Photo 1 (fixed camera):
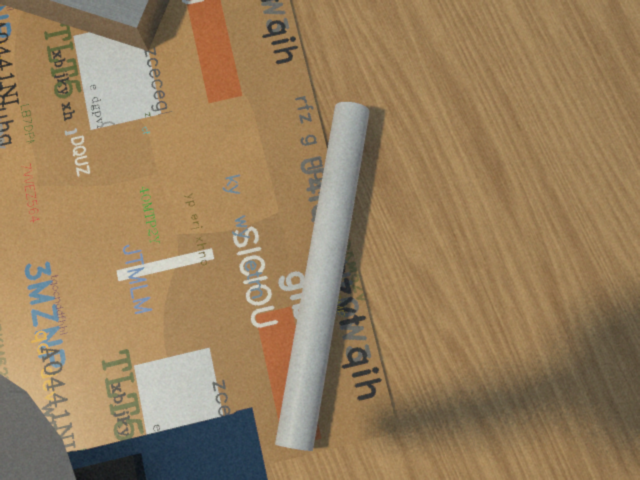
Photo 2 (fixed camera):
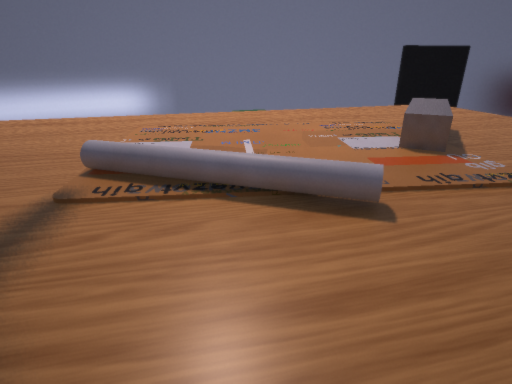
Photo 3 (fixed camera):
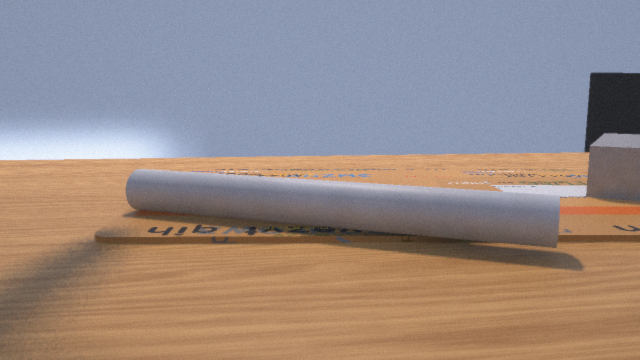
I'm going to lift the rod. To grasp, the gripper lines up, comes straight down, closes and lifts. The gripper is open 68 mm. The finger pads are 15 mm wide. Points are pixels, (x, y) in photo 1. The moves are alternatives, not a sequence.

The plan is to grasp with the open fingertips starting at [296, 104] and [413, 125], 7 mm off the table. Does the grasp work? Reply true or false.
true

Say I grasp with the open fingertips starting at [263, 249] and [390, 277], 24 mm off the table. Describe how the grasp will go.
The fingers miss it, and close on air.

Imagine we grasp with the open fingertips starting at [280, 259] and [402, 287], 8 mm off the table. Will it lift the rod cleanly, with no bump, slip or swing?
Yes.
